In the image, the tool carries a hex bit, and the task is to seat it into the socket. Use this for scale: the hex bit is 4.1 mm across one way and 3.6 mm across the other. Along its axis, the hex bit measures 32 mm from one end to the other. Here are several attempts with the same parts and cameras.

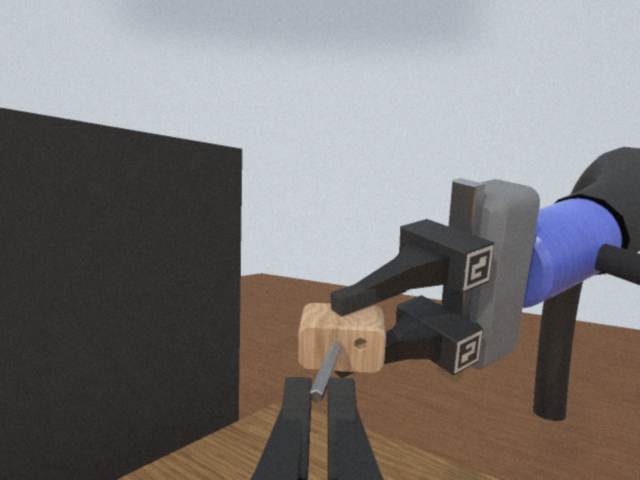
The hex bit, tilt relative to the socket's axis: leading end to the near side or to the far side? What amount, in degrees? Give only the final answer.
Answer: Far side, 8°

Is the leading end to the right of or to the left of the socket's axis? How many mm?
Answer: Left, 8.3 mm
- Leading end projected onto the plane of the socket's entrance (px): [336, 341]
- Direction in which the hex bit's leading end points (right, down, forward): [0.21, -0.21, 0.95]

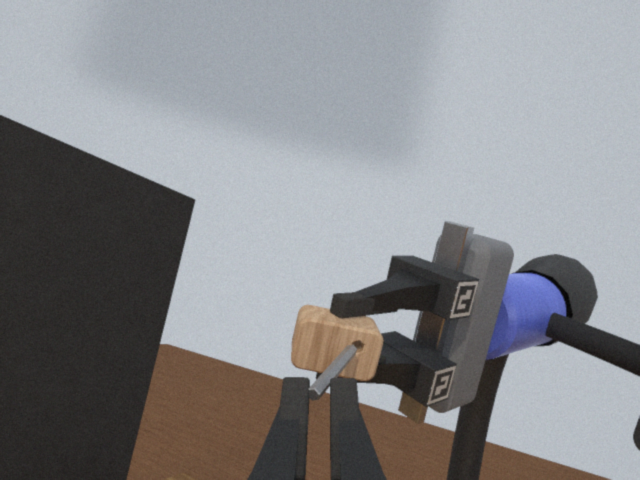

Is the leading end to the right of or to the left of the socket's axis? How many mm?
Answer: Left, 2.2 mm
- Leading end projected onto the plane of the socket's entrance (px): [350, 346]
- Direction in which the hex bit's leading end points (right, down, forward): [0.40, -0.17, 0.90]

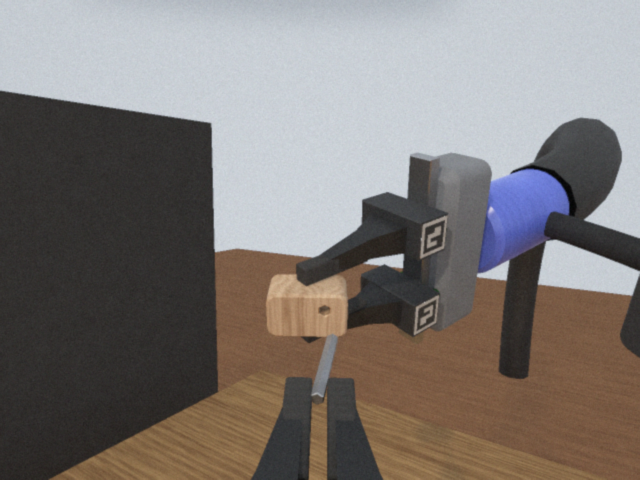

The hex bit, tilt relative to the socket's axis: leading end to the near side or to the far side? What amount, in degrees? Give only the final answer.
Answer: Far side, 6°

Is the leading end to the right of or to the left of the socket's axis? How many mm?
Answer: Right, 2.7 mm
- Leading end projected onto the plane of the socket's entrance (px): [332, 313]
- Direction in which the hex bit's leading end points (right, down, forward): [0.16, -0.31, 0.94]

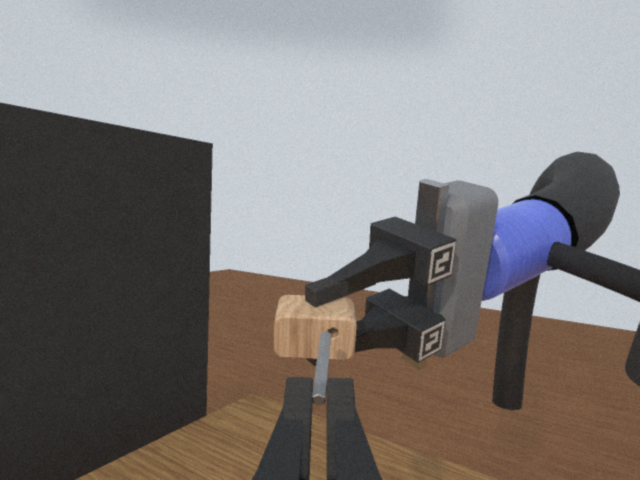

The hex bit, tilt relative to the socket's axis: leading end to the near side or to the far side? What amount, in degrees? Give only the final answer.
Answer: 0°

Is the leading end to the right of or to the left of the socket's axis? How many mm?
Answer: Left, 2.6 mm
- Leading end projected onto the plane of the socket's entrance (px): [325, 319]
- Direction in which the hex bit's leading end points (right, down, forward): [0.07, -0.35, 0.93]

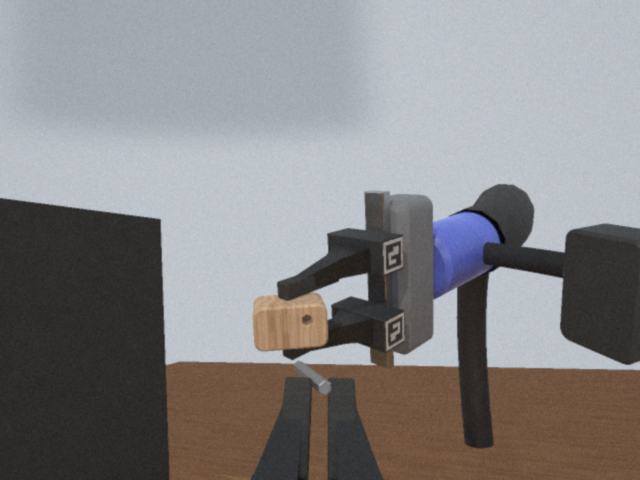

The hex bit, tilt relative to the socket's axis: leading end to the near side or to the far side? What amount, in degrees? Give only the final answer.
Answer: Far side, 13°

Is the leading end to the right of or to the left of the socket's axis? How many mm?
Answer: Left, 6.7 mm
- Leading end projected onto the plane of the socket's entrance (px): [292, 333]
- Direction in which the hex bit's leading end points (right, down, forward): [-0.28, 0.08, 0.96]

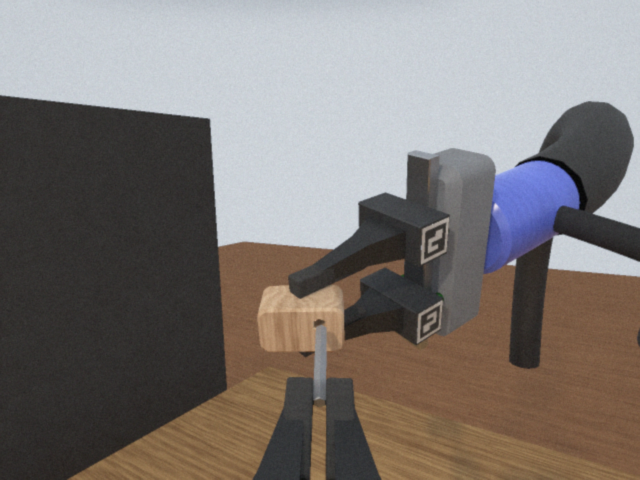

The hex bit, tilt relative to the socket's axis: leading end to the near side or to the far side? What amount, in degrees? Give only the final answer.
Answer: Near side, 2°

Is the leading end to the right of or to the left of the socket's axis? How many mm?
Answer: Right, 0.5 mm
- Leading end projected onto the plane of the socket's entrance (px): [321, 321]
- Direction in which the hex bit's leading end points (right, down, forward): [0.02, -0.45, 0.89]

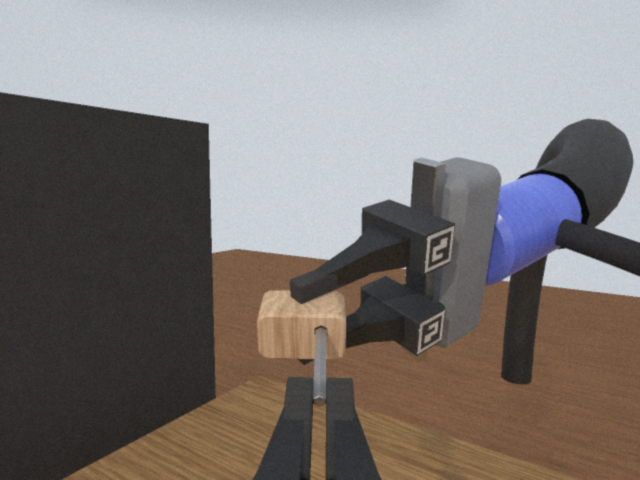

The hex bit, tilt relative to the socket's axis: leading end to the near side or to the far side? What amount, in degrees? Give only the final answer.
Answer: 0°

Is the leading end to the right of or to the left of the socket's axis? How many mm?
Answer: 0.0 mm
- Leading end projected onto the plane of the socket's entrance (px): [320, 331]
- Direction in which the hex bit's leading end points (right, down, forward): [0.01, -0.41, 0.91]

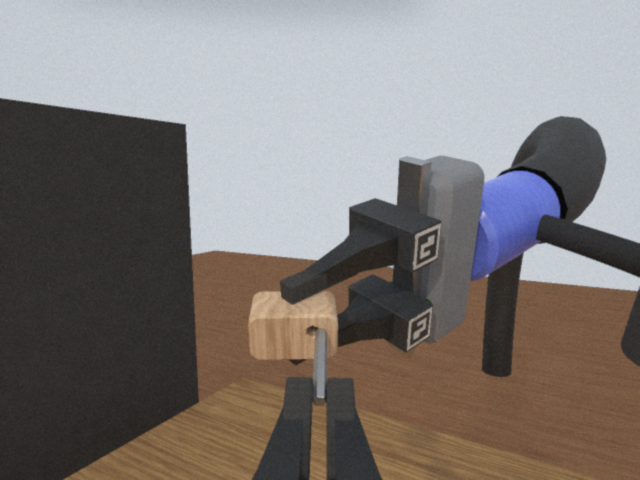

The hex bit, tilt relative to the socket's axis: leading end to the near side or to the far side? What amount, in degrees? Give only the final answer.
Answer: 0°

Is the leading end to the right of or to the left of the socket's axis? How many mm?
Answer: Right, 2.7 mm
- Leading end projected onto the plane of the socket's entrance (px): [320, 331]
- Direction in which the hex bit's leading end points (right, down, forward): [0.01, -0.41, 0.91]
